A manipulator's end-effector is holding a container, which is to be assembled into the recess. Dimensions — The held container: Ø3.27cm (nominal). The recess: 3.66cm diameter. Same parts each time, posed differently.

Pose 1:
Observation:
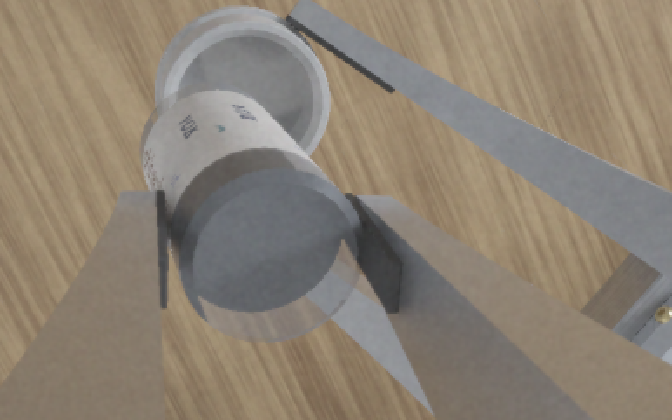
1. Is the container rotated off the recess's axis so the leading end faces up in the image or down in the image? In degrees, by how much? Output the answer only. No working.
up, 2.4 degrees
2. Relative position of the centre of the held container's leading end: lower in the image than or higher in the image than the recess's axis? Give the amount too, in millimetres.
lower, 5.5 mm
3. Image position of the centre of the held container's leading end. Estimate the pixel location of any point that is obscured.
(205, 146)

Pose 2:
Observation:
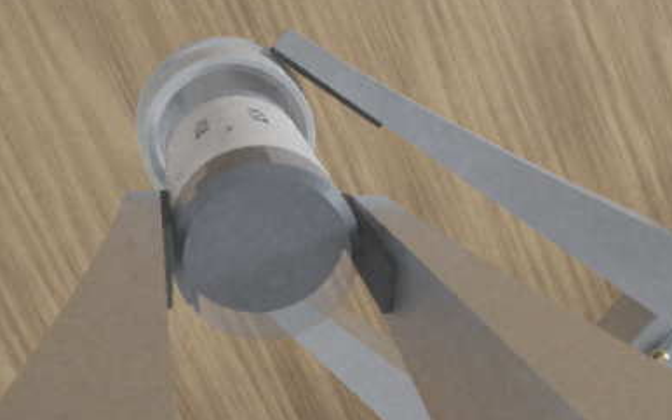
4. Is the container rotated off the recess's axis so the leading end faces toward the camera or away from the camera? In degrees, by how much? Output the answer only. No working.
0.0 degrees
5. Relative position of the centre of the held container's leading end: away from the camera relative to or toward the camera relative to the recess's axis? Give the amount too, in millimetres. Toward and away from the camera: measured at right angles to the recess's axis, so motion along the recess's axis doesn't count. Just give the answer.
0.0 mm
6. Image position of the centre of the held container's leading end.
(231, 153)

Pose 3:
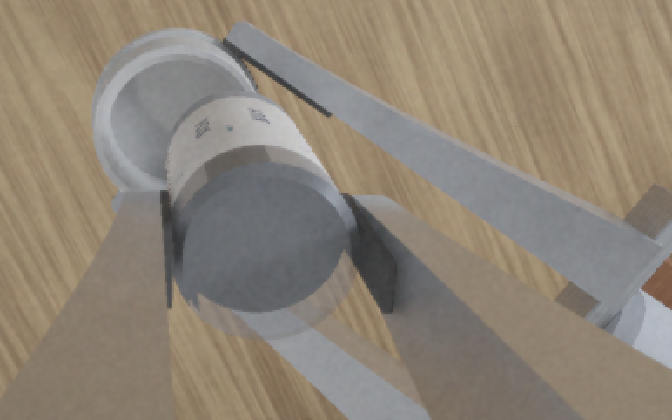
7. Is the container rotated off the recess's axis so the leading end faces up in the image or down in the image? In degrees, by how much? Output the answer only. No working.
down, 0.6 degrees
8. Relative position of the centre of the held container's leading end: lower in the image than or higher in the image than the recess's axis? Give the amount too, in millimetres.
lower, 1.8 mm
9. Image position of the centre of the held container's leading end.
(233, 154)
